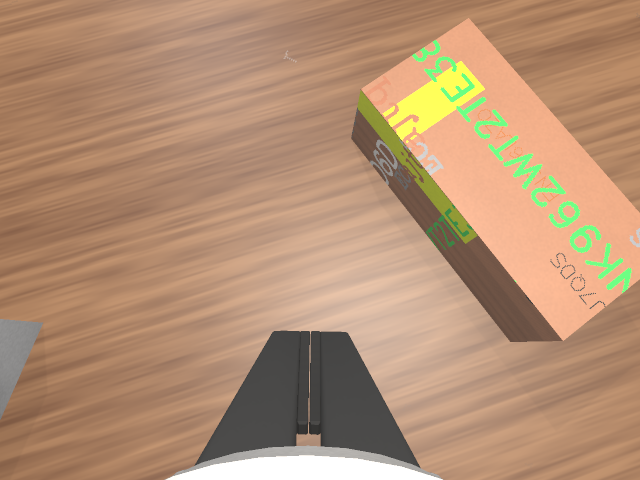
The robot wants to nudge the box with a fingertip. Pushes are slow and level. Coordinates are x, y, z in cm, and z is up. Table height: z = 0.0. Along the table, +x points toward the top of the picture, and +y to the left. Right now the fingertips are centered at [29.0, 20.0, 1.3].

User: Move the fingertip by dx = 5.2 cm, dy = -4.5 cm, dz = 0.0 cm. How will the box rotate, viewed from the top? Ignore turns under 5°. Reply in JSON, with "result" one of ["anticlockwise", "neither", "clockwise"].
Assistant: {"result": "clockwise"}
